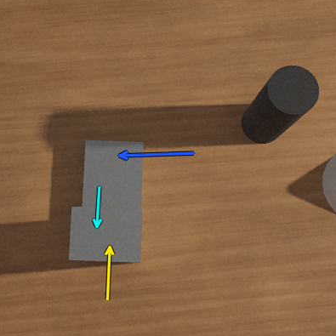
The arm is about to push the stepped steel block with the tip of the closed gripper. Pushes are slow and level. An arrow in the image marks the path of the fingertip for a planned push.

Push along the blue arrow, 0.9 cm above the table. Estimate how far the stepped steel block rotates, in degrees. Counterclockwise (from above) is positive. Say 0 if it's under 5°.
18
